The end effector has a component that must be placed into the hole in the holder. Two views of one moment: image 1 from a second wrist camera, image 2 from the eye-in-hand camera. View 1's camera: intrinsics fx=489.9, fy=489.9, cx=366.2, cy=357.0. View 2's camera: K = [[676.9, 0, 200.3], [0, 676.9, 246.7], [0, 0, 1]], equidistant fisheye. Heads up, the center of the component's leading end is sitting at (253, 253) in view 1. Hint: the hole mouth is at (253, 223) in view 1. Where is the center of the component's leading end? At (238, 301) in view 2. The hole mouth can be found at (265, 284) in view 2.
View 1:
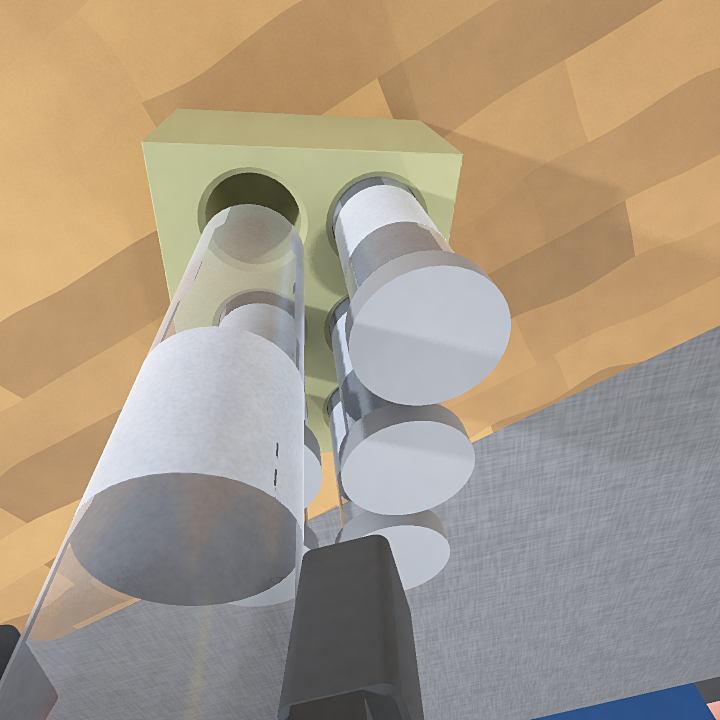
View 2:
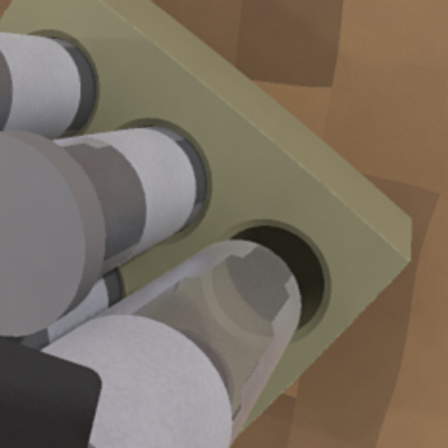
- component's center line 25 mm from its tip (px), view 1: (244, 296)
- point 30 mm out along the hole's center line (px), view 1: (248, 264)
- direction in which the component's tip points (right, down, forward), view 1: [-0.10, -0.58, 0.81]
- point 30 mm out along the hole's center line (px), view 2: (233, 323)
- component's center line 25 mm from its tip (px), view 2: (206, 335)
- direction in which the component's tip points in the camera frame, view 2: [0.29, -0.18, 0.94]
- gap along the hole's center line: 18.0 mm
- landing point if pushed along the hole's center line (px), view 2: (257, 280)
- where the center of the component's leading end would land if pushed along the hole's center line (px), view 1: (256, 229)
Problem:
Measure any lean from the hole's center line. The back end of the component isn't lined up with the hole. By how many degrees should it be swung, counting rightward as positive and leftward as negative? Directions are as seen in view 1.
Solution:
+2.1°
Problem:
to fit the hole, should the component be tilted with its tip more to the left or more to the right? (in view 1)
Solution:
left
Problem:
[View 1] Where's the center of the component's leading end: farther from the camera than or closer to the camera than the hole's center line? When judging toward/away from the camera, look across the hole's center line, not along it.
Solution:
farther
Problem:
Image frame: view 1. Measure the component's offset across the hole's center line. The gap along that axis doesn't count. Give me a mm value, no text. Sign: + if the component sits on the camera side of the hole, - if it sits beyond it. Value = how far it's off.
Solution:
-2.0
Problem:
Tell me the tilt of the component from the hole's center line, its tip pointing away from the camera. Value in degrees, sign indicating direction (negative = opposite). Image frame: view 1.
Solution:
-1.1
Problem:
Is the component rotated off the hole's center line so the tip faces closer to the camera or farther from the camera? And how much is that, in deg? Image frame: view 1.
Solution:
1.1 degrees closer
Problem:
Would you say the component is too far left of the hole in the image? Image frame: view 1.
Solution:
No
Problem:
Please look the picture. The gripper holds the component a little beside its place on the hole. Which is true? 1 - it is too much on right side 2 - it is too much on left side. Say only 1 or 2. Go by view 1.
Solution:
1
